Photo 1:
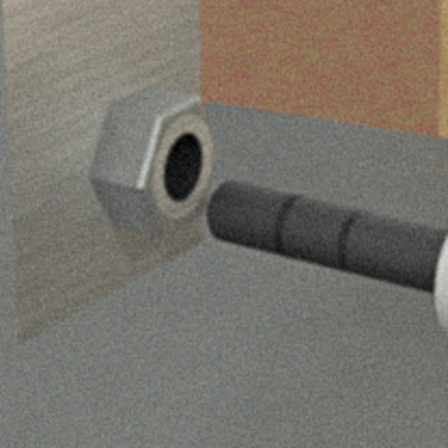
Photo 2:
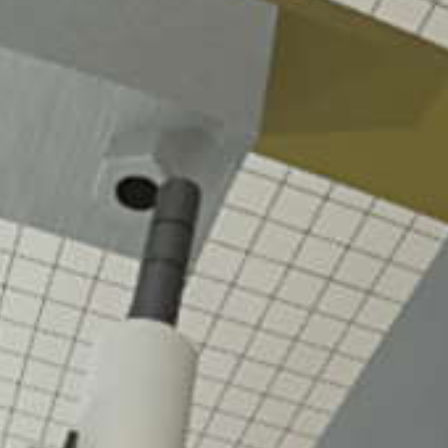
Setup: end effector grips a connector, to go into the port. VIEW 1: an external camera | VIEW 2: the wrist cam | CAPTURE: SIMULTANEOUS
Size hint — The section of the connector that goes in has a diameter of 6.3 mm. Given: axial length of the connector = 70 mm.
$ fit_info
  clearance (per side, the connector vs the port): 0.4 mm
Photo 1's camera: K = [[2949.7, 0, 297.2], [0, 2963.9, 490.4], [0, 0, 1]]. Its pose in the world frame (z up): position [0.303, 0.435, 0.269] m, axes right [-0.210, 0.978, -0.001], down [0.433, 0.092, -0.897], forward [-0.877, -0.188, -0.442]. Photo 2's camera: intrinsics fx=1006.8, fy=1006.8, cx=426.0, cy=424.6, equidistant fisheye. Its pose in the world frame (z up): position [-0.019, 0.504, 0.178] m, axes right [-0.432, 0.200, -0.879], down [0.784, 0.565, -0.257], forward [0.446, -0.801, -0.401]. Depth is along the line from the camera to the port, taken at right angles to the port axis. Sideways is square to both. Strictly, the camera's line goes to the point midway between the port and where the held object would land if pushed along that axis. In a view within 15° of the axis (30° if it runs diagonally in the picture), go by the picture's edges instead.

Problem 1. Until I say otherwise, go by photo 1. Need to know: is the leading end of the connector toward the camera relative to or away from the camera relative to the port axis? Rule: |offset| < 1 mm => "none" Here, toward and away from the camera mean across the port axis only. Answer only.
Away
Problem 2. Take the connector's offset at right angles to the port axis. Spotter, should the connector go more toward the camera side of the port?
Yes
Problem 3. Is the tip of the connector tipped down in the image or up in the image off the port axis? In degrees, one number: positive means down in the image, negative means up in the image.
-1
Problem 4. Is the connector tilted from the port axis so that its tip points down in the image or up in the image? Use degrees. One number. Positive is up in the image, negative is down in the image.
+1
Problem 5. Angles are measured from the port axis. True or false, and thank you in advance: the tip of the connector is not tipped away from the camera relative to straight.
False
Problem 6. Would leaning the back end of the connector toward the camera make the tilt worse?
Yes
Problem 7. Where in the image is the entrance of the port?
x=182, y=167
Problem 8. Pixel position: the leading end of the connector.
x=219, y=208
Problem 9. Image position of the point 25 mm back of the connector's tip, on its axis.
x=428, y=259
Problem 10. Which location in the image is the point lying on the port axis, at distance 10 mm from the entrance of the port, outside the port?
x=267, y=186
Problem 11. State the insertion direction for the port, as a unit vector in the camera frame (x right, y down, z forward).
[-0.84, -0.24, 0.48]
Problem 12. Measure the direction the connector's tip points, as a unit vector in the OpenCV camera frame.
[-0.82, -0.24, 0.51]
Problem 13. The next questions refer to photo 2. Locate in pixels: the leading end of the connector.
x=181, y=189
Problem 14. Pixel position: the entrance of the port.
x=137, y=193
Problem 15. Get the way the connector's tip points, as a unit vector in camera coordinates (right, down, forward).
[-0.01, -0.82, 0.57]
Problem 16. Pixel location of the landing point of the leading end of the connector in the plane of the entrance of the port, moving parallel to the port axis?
x=182, y=183
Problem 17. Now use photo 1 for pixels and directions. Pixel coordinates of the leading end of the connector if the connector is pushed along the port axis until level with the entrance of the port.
x=208, y=205
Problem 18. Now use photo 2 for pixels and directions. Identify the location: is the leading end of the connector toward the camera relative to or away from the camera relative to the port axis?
Toward
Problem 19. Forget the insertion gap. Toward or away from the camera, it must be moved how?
Away from the camera
